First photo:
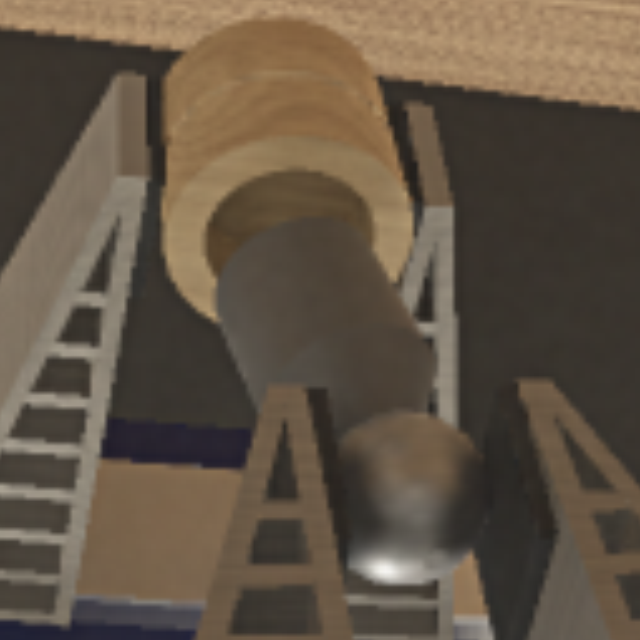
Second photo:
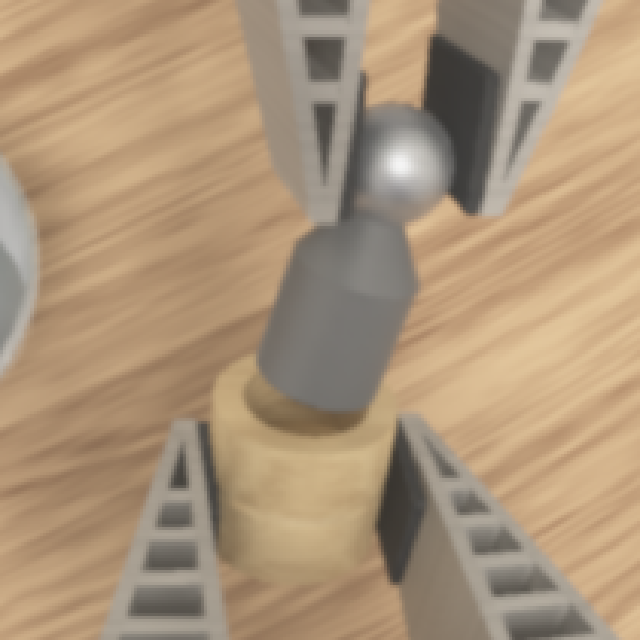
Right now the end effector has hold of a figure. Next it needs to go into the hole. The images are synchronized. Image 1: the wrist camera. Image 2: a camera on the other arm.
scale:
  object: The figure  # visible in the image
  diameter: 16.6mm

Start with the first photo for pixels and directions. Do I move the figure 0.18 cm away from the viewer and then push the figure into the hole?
No. That move goes the wrong way. Tilt the figure's rear end 12 degrees to the left and 3 degrees toward the viewer, pivoting on its leading end. Shift the figure 0.18 cm toward the viewer. Then slide it straight in.
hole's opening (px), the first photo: (289, 240)
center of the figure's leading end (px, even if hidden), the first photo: (294, 282)
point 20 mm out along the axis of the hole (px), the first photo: (311, 375)
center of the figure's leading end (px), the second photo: (315, 377)
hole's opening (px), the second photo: (306, 398)
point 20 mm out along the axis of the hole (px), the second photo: (323, 264)
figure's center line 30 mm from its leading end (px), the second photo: (391, 165)
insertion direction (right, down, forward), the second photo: [-0.01, 0.91, 0.41]
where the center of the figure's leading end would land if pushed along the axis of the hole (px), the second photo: (311, 405)
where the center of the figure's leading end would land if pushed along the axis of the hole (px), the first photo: (289, 254)
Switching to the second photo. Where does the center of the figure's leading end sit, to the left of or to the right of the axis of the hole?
right
